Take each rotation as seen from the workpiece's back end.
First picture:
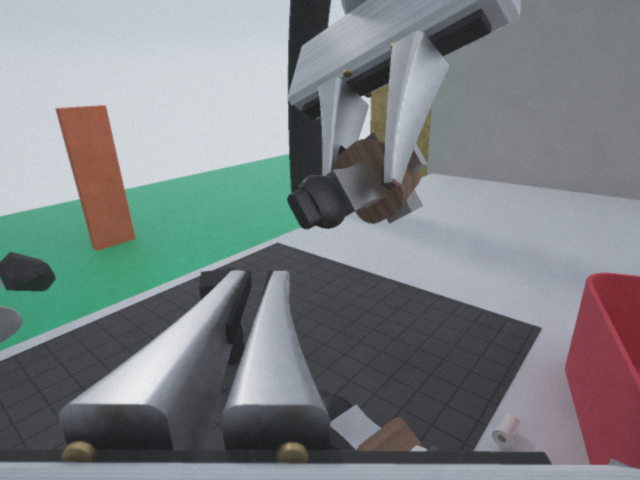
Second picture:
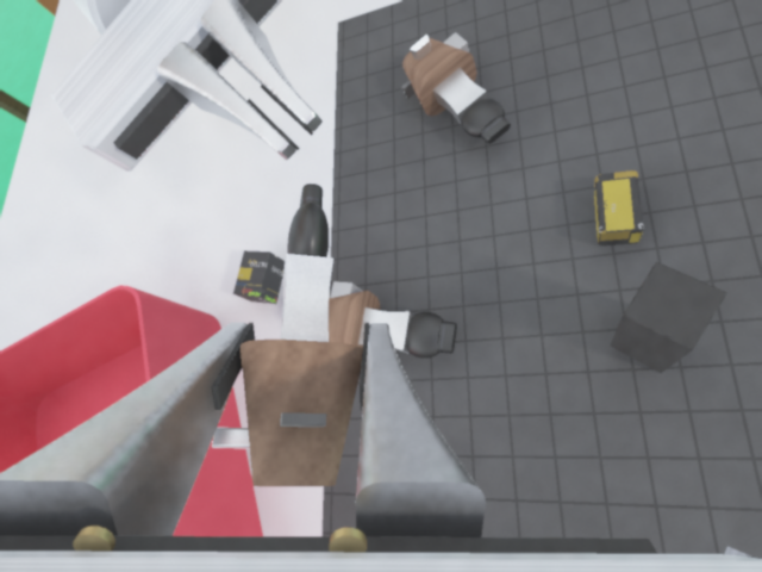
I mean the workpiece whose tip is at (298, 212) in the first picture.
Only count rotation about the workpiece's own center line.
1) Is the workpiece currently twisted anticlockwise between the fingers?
no
